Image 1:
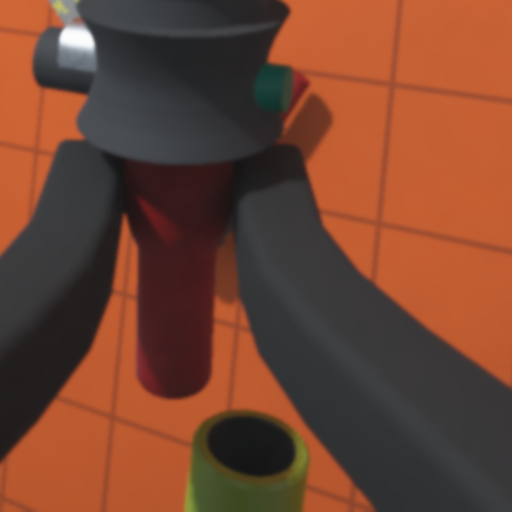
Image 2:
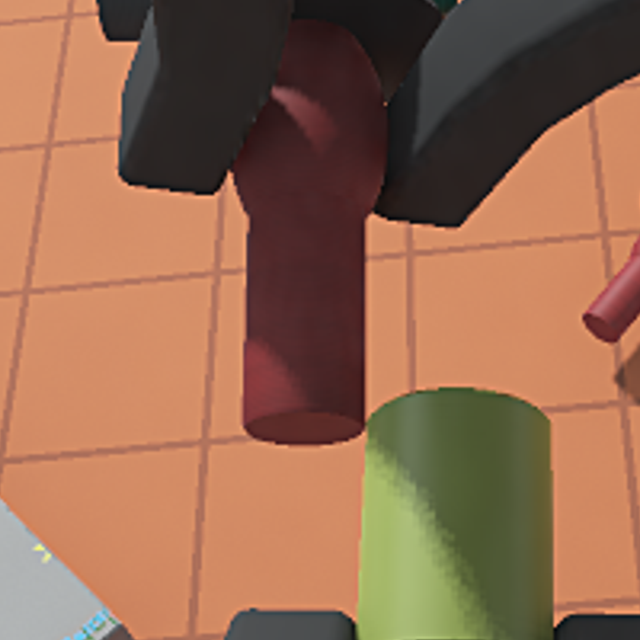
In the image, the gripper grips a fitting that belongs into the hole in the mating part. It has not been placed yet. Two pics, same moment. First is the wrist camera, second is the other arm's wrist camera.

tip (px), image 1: (173, 374)
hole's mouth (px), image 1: (251, 444)
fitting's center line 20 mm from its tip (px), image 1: (178, 207)
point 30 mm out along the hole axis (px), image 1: (286, 158)
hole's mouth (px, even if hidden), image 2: (459, 423)
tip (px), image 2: (304, 429)
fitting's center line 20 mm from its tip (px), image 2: (308, 163)
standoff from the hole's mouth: 2 mm
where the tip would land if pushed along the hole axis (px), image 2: (302, 450)
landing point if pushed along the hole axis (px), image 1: (172, 387)
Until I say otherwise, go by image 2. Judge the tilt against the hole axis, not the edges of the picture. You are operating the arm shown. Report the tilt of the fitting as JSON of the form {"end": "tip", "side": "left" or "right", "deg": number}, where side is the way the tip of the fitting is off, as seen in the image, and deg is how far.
{"end": "tip", "side": "right", "deg": 3}
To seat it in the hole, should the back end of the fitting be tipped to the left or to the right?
right
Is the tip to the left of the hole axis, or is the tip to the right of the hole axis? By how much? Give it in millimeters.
10 mm left
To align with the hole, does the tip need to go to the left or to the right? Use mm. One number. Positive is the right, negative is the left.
10
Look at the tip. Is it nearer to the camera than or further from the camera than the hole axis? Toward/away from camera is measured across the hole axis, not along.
further
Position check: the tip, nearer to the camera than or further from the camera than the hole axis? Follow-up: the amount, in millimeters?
6 mm further
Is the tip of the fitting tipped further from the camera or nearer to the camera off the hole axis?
further
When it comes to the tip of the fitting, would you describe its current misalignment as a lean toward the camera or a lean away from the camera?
Away
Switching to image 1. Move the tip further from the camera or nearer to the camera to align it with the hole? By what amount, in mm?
7 mm nearer
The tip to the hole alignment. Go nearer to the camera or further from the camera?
nearer
